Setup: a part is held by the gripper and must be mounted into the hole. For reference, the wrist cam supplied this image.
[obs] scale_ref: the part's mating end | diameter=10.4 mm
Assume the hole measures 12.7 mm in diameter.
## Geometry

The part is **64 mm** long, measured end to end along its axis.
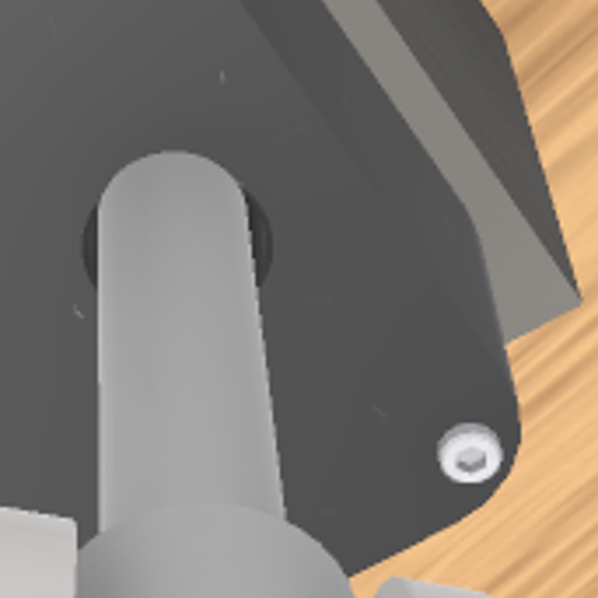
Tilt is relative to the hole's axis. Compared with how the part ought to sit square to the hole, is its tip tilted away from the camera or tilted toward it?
Away from the camera

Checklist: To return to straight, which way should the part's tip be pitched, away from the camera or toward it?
The tip should be pitched 1.5° toward the camera.

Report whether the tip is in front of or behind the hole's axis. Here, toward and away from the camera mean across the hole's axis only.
In front

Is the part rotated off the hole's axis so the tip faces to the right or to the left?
Left

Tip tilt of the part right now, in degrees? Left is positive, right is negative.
+1.9°

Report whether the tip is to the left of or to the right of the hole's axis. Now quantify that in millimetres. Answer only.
Left, 0.4 mm

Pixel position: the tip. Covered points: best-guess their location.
[171, 210]

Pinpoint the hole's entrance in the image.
[177, 248]

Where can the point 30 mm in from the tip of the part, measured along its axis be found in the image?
[188, 469]

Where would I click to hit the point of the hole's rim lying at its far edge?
[177, 323]

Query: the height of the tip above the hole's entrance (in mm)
1.6 mm

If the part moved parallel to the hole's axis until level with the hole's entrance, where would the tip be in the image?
[171, 198]
